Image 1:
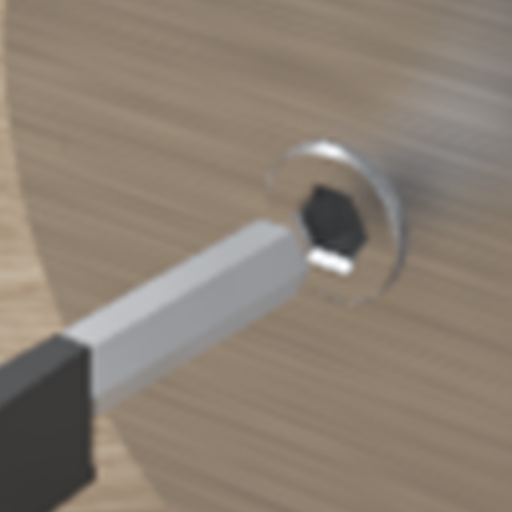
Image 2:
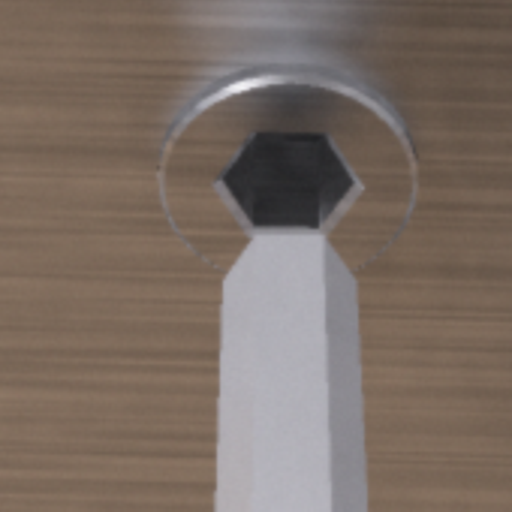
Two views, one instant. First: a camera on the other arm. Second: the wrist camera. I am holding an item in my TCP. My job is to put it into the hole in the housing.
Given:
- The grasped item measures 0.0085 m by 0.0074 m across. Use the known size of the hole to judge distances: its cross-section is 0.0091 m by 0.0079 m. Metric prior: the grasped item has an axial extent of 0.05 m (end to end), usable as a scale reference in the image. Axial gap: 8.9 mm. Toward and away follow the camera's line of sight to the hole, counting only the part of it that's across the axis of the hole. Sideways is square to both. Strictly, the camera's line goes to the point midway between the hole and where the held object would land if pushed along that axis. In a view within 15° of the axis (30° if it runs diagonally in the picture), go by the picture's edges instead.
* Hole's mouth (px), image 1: [329, 225]
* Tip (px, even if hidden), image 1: [279, 256]
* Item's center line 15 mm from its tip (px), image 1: [190, 309]
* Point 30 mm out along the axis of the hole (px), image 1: [152, 330]
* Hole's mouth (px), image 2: [288, 186]
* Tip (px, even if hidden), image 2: [289, 275]
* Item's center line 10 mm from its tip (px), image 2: [290, 386]
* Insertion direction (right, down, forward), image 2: [0.01, -0.42, 0.91]
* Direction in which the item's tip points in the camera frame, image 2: [0.01, -0.42, 0.91]
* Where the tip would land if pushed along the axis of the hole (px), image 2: [288, 188]
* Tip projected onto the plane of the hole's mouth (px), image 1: [329, 227]
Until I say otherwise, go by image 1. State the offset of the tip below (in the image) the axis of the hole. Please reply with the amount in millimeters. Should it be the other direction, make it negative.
+0.1
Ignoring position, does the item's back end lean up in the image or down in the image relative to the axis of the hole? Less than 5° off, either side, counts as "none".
none
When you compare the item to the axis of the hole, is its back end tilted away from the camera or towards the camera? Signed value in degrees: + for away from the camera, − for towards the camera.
0.0
